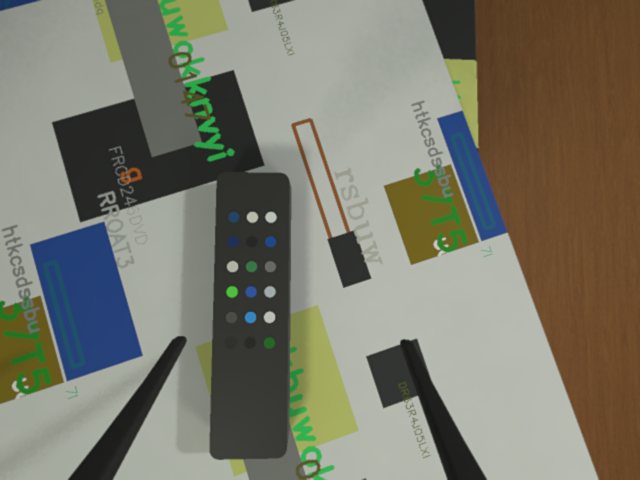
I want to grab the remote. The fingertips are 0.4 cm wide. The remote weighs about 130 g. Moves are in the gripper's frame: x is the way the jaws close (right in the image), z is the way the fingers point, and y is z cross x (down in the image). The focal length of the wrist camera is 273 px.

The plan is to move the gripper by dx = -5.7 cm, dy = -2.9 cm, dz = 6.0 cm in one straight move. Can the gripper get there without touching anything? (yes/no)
yes

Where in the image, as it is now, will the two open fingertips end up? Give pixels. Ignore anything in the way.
(115, 211) and (273, 215)

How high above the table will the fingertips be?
4.9 cm

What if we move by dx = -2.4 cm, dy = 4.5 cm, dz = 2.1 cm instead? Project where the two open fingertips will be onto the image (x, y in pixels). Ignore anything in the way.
(172, 370) and (331, 371)

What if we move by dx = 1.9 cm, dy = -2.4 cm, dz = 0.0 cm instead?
(227, 288) and (461, 293)

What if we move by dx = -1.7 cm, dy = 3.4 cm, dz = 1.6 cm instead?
(178, 364) and (346, 366)

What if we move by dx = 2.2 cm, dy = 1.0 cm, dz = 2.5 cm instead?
(256, 315) and (425, 318)

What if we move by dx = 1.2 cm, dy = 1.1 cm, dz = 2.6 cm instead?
(236, 314) and (404, 316)

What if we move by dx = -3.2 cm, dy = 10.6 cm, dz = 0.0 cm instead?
(162, 478) and (312, 477)

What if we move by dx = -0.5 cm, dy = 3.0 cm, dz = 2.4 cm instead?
(206, 346) and (367, 348)

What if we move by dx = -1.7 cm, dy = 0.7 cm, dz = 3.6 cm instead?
(183, 295) and (345, 298)
